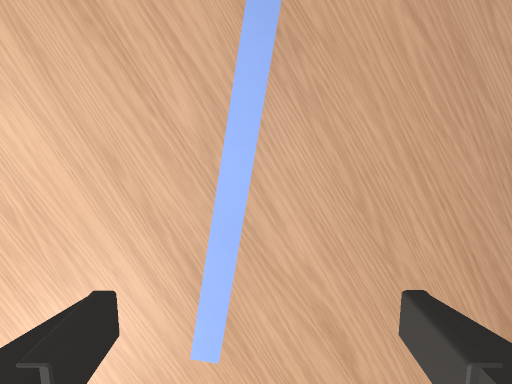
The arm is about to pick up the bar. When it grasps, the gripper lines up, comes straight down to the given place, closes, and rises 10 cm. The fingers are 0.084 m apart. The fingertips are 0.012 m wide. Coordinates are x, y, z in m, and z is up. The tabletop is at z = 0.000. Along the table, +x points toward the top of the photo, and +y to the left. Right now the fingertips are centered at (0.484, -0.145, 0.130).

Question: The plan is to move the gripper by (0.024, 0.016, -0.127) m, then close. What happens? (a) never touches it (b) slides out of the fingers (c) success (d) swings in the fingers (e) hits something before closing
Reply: c

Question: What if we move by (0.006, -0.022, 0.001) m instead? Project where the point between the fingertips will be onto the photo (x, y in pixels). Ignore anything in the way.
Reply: (333, 297)

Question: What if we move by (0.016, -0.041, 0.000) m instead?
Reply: (401, 261)

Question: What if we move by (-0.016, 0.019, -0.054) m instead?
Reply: (216, 284)

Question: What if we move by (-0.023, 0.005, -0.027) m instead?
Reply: (246, 330)

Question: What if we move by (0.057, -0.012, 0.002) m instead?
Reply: (306, 119)
